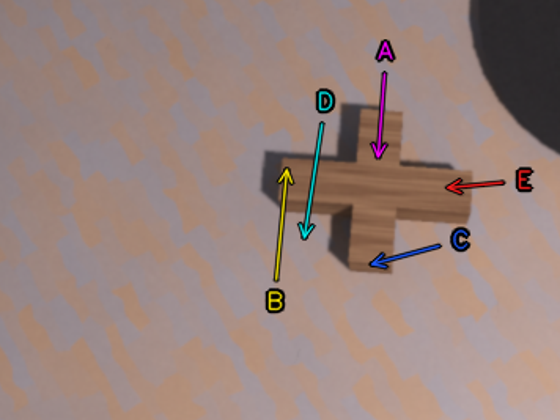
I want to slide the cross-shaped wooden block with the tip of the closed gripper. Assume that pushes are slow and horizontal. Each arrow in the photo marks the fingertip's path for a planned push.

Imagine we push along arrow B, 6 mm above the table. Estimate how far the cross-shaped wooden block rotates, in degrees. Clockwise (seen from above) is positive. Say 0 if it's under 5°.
21
